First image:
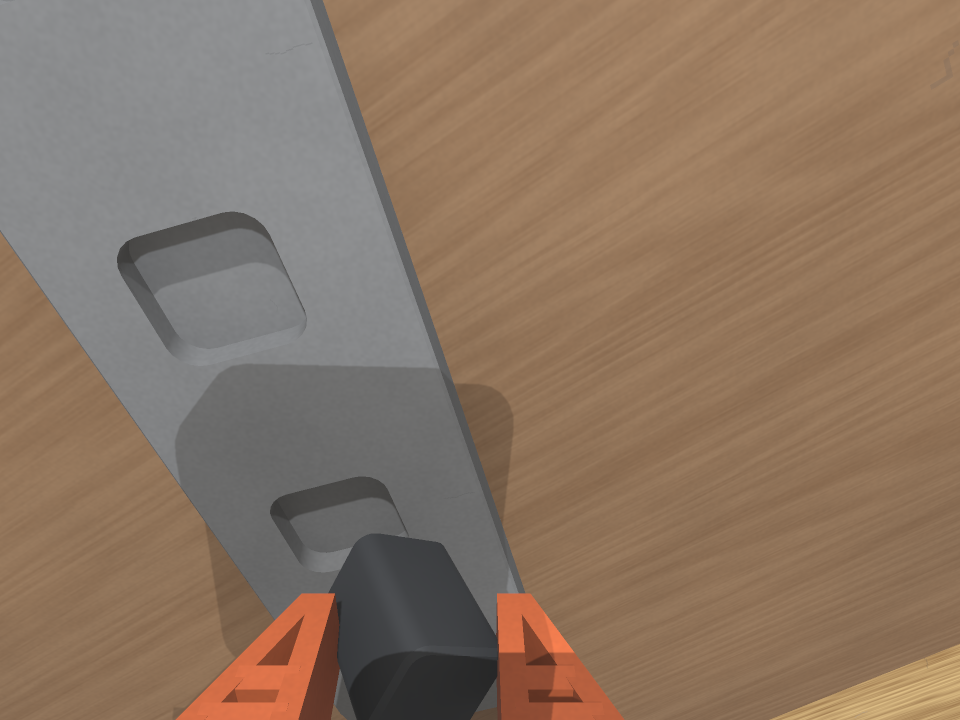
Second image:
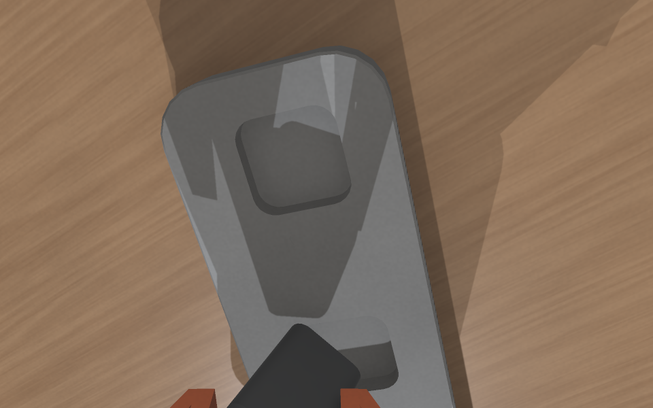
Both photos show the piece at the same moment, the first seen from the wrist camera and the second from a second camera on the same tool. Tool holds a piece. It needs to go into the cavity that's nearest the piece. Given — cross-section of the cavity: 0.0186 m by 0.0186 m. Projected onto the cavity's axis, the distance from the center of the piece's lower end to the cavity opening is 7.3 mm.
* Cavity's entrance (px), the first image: (341, 526)
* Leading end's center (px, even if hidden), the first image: (383, 576)
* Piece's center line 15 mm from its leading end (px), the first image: (418, 653)
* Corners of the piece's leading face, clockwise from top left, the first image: (362, 532), (443, 544), (402, 615), (320, 610)
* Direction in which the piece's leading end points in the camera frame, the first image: [-0.42, -0.44, 0.79]
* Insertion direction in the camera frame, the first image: [-0.09, -0.55, 0.83]
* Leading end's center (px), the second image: (314, 365)
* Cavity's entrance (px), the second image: (349, 357)
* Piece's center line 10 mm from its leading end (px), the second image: (289, 401)
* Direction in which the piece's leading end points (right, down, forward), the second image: [0.42, -0.41, 0.81]
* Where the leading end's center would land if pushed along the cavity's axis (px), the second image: (318, 341)
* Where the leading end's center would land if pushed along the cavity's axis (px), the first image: (384, 539)

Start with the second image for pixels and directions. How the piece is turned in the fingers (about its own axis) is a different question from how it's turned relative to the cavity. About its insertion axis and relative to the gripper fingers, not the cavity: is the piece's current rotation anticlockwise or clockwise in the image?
clockwise

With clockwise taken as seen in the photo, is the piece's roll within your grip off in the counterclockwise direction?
No

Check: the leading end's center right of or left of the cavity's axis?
Left

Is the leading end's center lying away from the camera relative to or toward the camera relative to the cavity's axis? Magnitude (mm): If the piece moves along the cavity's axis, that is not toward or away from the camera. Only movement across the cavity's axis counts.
2.8 mm toward

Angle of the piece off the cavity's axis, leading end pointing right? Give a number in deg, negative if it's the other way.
19

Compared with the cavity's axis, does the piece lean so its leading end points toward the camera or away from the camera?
Toward

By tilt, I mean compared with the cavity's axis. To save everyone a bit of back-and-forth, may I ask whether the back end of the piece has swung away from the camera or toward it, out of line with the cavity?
Away
